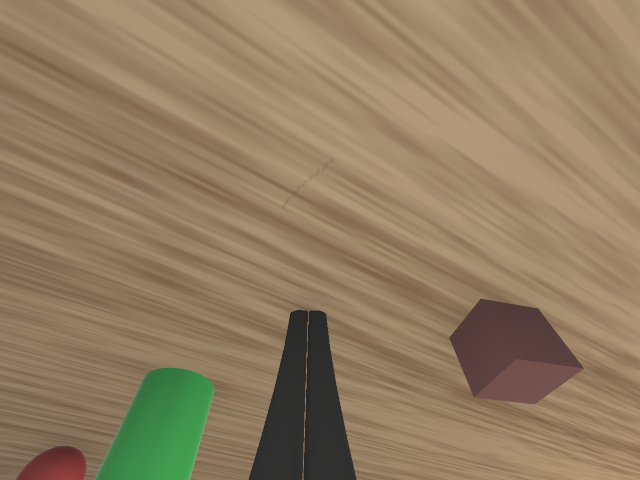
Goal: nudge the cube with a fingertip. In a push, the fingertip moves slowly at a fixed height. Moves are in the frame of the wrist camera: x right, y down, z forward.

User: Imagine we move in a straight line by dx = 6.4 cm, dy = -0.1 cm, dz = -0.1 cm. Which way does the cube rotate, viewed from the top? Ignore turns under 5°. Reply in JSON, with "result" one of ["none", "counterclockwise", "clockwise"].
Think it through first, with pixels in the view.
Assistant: The push goes from [308, 318] to [499, 314].
In the view, it goes mostly right.
The center of mass is at [507, 351]. Projected to the push's height, it's at [497, 334].
The push's line passes above the center of mass.
Pushing right, above the center of mass, turns it clockwise.
Answer: {"result": "clockwise"}

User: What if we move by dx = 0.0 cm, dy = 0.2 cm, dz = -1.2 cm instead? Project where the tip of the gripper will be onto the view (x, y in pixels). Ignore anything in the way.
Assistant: [306, 336]
